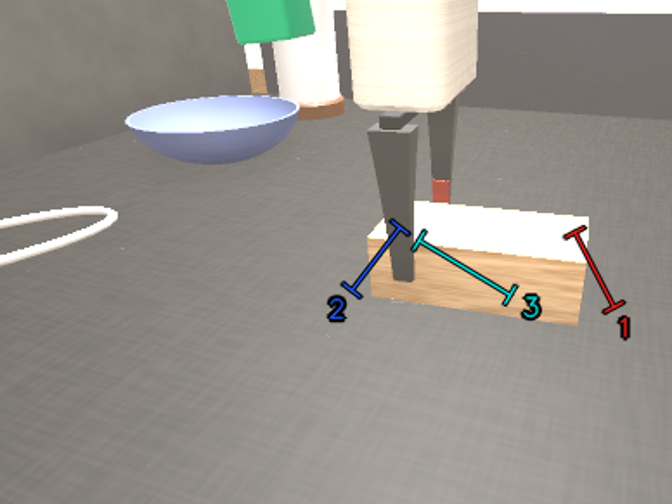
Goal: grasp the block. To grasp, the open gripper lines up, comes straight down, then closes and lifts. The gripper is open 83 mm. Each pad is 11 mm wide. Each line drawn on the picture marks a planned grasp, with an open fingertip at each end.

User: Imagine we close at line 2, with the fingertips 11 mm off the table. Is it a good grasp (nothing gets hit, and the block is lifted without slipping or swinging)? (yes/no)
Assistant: no
